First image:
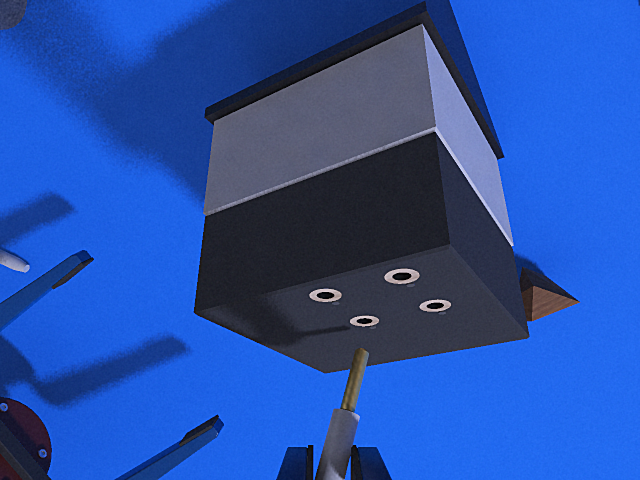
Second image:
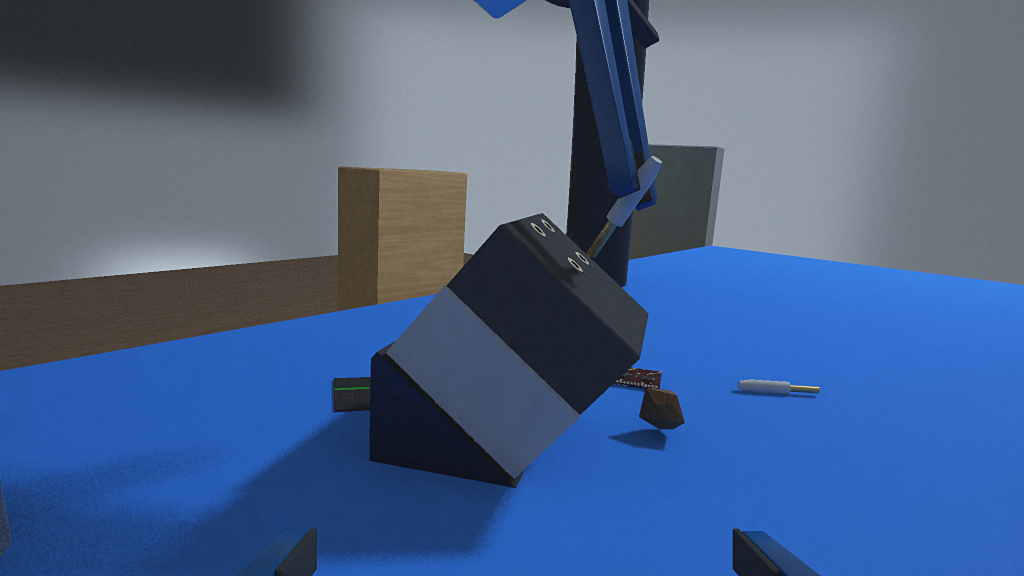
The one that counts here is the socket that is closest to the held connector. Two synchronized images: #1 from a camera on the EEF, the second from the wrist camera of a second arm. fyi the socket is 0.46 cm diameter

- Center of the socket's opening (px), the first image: (364, 320)
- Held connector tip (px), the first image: (362, 350)
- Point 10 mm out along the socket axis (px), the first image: (365, 355)
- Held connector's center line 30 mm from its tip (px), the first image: (334, 459)
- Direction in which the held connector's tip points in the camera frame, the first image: [0.28, -0.84, 0.47]
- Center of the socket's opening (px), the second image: (575, 264)
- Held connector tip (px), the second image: (590, 255)
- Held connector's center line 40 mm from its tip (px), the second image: (646, 174)
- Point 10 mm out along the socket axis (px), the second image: (591, 247)
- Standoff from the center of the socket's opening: 8 mm
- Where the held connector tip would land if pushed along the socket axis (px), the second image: (577, 268)
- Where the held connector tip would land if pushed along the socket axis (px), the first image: (361, 324)
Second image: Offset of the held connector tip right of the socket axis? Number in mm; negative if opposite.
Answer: 2
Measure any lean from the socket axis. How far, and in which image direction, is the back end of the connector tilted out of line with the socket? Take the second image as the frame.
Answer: 8° to the left
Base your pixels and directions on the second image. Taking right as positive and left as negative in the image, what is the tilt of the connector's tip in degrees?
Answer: 8°
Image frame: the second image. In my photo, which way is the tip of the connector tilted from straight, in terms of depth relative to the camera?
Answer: Away from the camera
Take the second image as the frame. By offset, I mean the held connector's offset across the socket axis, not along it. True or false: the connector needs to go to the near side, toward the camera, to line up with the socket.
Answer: False
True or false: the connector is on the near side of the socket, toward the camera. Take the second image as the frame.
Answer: True
